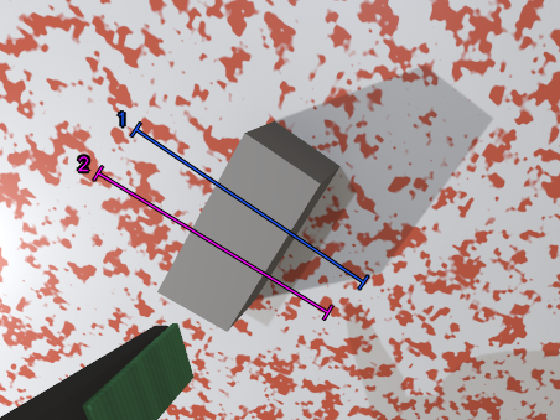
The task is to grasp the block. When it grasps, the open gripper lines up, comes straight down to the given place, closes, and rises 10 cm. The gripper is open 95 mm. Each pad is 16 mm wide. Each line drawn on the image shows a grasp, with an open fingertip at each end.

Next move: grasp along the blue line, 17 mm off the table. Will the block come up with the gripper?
Yes
